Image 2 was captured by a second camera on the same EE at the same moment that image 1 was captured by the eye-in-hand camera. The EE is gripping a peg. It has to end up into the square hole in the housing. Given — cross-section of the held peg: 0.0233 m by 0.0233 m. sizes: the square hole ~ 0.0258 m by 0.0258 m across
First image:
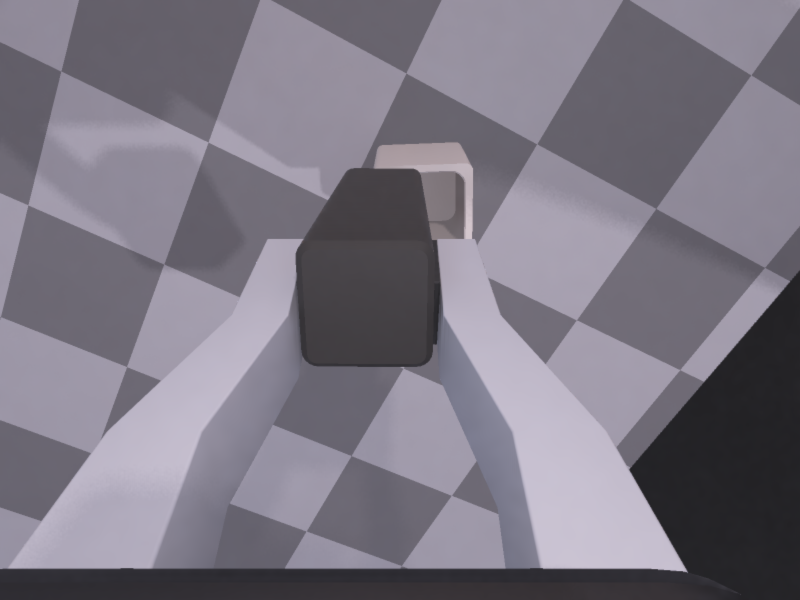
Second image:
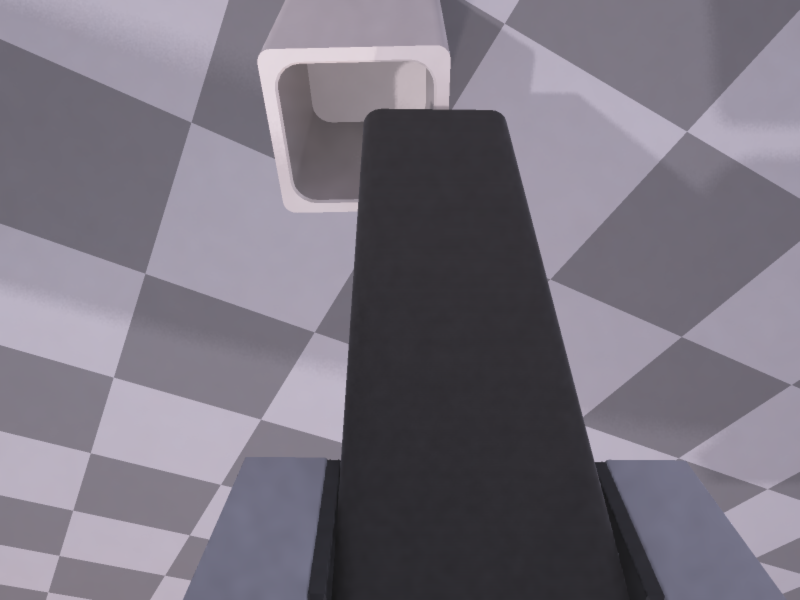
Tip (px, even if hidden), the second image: [431, 167]
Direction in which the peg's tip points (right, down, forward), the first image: [0.01, -0.35, 0.94]
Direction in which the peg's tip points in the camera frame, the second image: [-0.01, -0.72, 0.69]
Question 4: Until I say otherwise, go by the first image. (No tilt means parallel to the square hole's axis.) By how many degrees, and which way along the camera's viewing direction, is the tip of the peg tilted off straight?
4° away from the camera
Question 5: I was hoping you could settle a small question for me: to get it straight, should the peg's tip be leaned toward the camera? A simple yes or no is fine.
Yes
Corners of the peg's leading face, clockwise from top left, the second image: [370, 111], [499, 113], [484, 214], [372, 213]
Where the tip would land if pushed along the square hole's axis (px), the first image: [383, 202]
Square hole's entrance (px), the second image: [359, 137]
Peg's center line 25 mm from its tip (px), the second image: [439, 266]
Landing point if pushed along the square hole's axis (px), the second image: [430, 156]
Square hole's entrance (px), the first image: [423, 213]
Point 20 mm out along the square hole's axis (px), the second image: [353, 201]
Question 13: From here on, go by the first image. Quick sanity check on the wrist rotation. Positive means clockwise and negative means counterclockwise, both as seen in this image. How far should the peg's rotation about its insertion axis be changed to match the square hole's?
-2°
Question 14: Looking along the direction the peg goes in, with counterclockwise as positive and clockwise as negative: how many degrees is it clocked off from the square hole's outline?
-2°
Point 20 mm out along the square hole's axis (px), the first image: [426, 234]
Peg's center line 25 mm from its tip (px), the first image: [379, 225]
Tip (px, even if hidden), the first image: [382, 206]
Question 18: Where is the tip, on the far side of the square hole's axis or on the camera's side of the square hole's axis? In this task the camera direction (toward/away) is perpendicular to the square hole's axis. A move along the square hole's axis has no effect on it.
Camera's side
